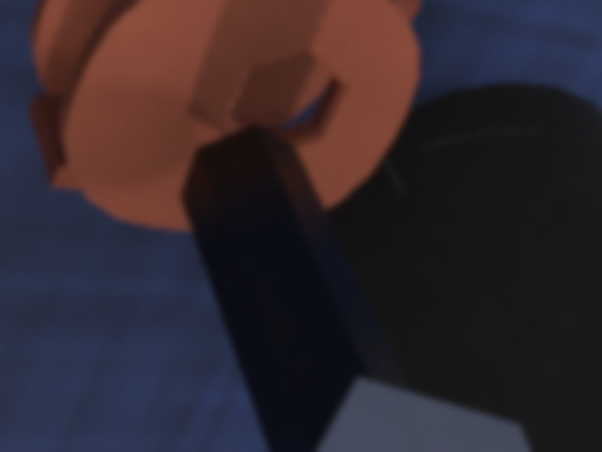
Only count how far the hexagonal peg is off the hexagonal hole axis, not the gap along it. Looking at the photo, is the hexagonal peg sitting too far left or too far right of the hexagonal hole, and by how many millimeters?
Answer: Too far left, 9 mm
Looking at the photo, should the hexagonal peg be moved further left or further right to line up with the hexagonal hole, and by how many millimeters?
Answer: Further right, 9 mm
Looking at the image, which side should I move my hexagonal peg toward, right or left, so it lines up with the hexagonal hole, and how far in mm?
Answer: Right, 9 mm
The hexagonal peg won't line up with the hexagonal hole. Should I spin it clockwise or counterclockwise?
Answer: Spin it 8° clockwise.
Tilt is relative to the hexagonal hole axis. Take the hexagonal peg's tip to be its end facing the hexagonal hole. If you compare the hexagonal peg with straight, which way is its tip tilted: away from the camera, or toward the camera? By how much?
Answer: Toward the camera, 2 degrees
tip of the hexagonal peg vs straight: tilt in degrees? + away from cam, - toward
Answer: -2°
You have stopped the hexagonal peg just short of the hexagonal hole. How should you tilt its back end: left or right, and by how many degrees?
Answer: Right, 3°
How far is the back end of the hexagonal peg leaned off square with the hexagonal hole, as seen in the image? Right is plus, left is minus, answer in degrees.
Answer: -3°
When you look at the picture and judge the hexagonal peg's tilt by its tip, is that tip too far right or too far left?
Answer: The tip is too far right.
